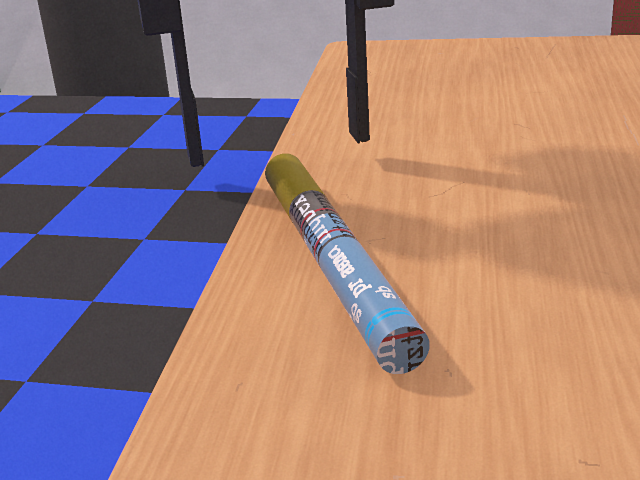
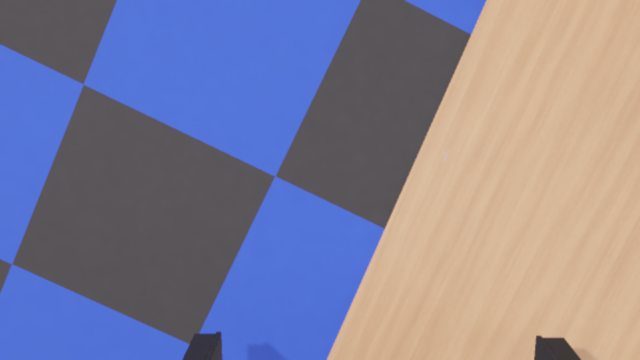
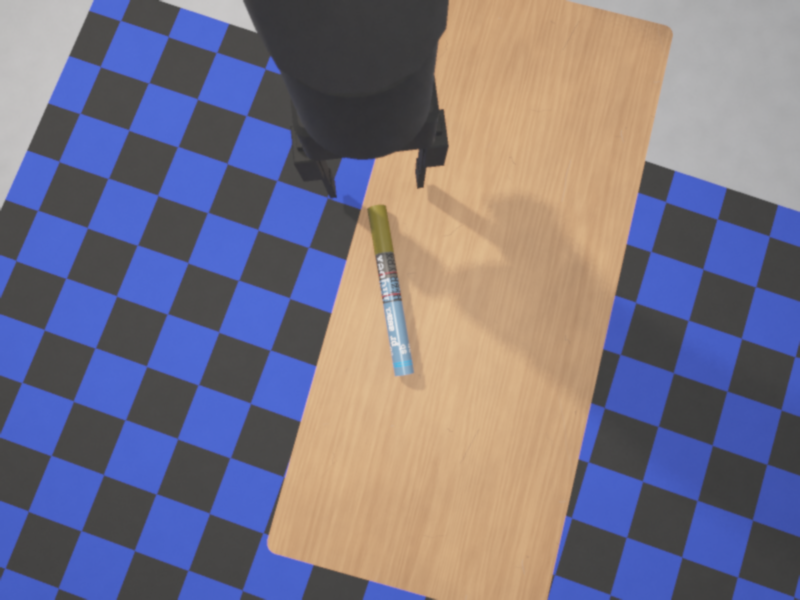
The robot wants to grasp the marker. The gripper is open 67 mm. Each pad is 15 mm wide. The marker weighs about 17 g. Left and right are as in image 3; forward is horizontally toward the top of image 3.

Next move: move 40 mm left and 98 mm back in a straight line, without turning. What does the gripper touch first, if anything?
The marker
